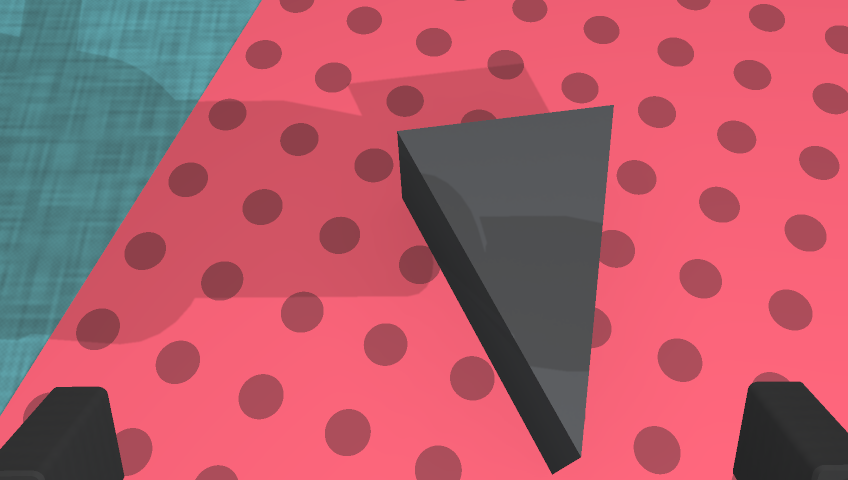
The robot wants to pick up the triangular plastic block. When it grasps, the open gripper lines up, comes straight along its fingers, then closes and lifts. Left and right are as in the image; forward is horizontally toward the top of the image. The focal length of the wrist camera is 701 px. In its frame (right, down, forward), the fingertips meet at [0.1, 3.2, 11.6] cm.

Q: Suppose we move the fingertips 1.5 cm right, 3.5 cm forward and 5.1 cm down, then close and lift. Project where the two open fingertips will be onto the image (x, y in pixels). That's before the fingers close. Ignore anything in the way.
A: [284, 321] and [693, 317]

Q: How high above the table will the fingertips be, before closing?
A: 1.4 cm

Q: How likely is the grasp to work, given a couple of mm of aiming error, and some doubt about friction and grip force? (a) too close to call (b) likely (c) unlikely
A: b

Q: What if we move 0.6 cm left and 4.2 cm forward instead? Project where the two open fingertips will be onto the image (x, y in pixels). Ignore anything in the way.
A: [127, 205] and [669, 201]
